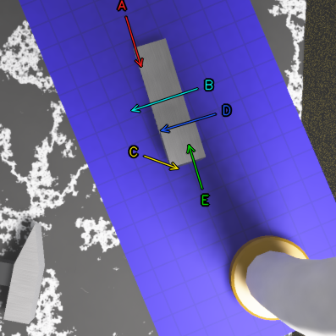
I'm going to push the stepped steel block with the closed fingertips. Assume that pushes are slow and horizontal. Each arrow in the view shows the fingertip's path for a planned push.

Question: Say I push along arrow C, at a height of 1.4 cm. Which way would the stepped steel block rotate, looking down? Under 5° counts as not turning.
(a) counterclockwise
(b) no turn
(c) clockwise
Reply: a
